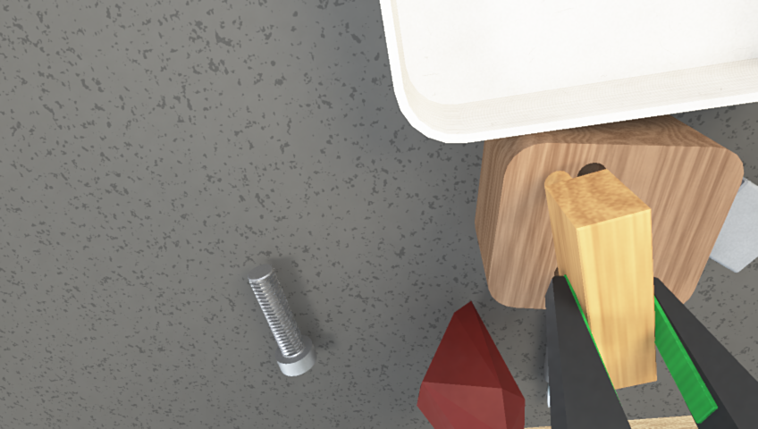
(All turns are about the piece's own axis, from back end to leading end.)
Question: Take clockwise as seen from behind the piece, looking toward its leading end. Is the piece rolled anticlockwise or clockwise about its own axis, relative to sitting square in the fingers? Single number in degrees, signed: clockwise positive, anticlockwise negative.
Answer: -18
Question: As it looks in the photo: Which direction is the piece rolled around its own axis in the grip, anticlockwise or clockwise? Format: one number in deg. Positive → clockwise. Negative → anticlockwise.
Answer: -18
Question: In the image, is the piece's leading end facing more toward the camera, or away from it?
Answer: away
